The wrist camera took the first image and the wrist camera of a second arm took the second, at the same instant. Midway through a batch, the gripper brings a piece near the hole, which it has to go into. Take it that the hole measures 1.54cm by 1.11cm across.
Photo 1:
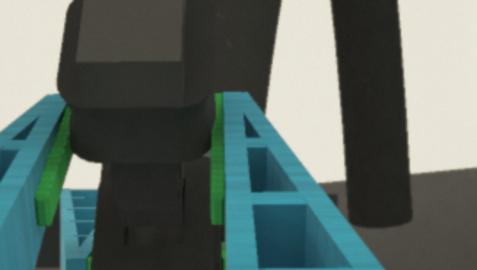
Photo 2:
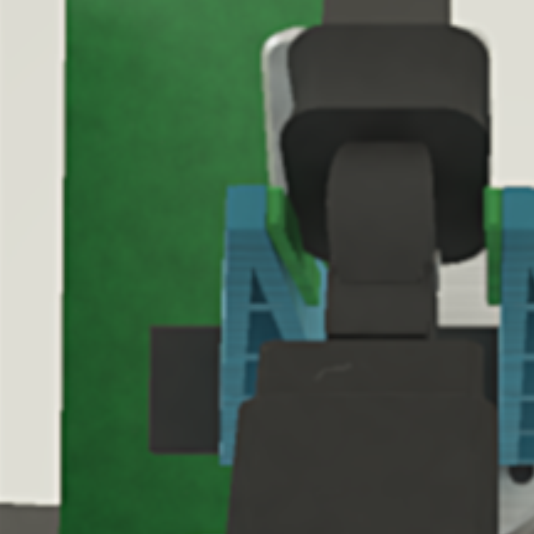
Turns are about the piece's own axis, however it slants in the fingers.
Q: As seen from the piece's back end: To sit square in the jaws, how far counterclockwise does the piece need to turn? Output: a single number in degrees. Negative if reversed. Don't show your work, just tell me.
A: 0
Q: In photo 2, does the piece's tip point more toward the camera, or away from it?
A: Toward
